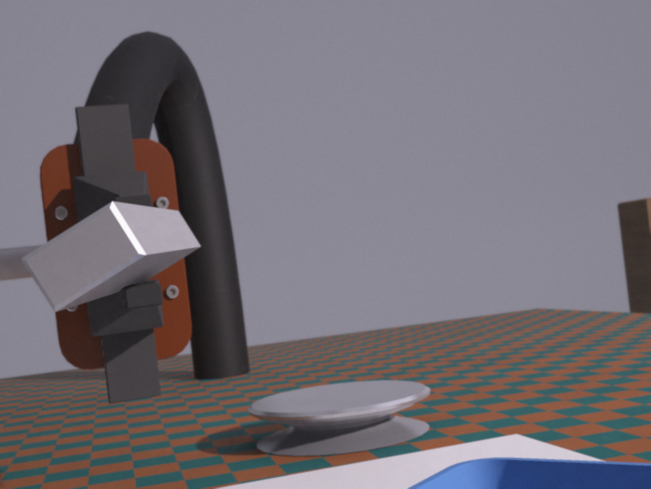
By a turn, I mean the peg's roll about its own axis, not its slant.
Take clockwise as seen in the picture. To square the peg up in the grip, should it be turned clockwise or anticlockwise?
Clockwise
